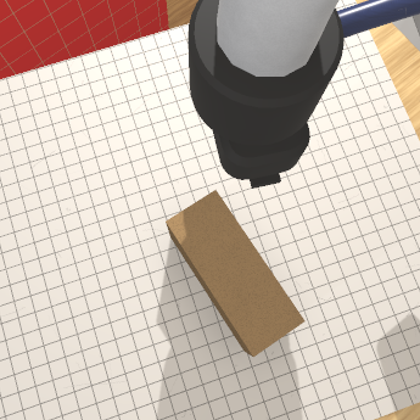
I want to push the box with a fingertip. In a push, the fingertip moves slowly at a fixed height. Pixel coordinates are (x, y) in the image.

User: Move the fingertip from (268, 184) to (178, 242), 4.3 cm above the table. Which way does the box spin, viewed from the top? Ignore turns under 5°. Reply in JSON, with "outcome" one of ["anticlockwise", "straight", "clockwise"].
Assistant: {"outcome": "anticlockwise"}

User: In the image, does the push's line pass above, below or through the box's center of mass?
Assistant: Above it

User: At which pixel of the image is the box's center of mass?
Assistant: (230, 274)
